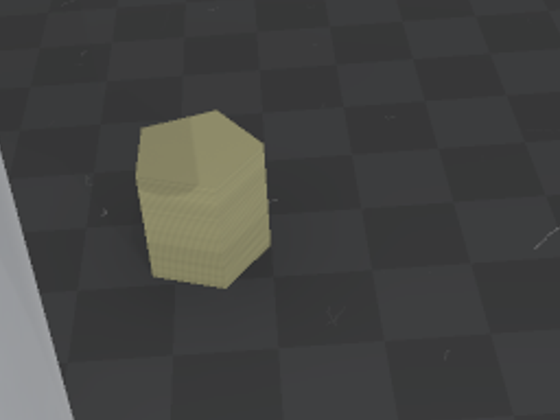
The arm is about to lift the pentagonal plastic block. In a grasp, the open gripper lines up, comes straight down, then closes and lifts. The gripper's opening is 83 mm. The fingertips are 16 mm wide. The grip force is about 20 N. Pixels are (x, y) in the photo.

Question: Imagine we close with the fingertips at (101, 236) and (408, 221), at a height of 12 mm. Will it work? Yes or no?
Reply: Yes
